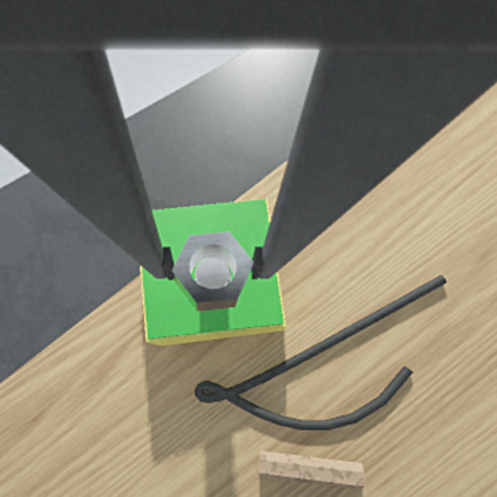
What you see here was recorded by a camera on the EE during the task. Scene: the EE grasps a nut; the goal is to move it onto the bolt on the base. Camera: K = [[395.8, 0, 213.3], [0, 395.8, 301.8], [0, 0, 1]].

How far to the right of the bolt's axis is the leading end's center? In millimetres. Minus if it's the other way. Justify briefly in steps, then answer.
Leading end at x=212, y=277, bolt at x=213, y=273
Gap along the axis ≈ 15.4 mm
Pushed straight on, it lands at x=212, y=286
Its miss has a component of 0.8 px left
Scale that way ≈ 2.32 px/mm
Offset = 0.8 / 2.32 = 0.3 mm
Final answer: -0.3

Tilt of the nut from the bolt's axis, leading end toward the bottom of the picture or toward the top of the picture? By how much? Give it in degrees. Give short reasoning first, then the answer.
Leading end at x=212, y=277
10 mm back along its center line: x=212, y=269
If it were straight, that would be at x=212, y=271
The difference has a component of 1.7 px toward the top of the picture
At about 2.64 px/mm, that's 1.7 / 2.64 = 0.6 mm
Its tail end leans asin(0.6 / 10) = 3° that way, so its leading end points toward the bottom of the picture
Final answer: Down, 3°

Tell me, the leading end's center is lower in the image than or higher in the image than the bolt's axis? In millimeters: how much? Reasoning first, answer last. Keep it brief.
Leading end at x=212, y=277, bolt at x=213, y=273
Gap along the axis ≈ 15.4 mm
Pushed straight on, it lands at x=212, y=286
Its miss has a component of 13.2 px toward the bottom of the picture
Scale that way ≈ 2.26 px/mm
Offset = 13.2 / 2.26 = 5.8 mm
Final answer: Lower, 5.8 mm

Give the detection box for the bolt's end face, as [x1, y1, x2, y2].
[196, 257, 229, 289]

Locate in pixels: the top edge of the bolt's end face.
x=213, y=257

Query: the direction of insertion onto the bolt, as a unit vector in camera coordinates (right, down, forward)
[0.00, 0.19, 0.98]

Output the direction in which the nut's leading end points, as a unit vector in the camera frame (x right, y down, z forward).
[-0.02, 0.25, 0.97]

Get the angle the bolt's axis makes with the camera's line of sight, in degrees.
15°
